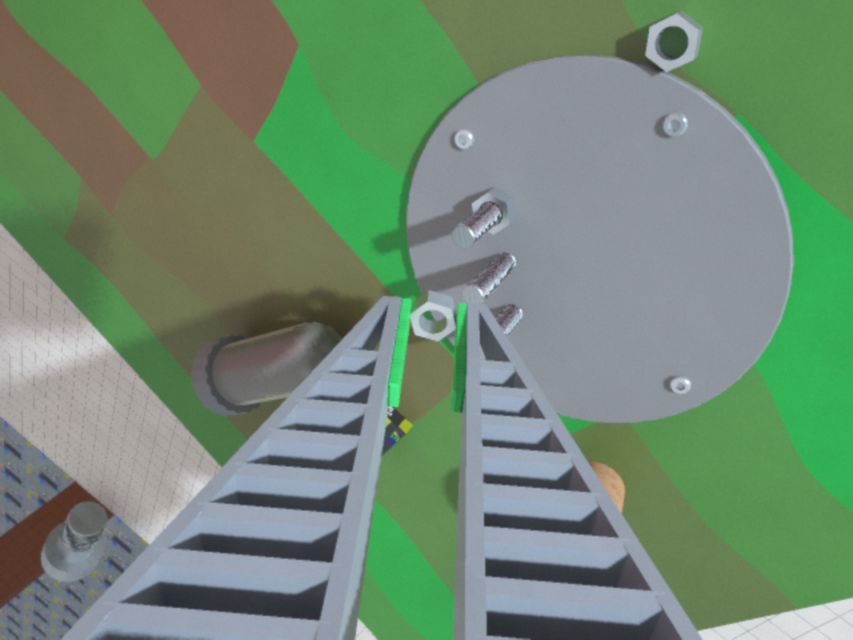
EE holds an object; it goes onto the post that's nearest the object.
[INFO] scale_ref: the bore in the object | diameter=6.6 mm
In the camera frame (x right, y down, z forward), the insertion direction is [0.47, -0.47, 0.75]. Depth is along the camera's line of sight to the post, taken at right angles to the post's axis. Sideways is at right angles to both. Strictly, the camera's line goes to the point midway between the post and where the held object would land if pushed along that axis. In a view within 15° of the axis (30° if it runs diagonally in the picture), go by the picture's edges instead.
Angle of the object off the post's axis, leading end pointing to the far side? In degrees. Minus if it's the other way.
13

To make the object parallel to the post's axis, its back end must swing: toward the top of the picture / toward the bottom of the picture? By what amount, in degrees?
Up, 22°

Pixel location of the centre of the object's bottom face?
(434, 309)

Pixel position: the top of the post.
(472, 296)

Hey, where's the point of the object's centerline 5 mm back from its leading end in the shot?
(432, 321)

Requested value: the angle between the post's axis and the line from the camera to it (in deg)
37°

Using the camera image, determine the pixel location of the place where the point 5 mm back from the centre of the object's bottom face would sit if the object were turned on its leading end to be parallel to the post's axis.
(423, 319)

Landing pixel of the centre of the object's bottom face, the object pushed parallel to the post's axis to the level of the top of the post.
(459, 285)
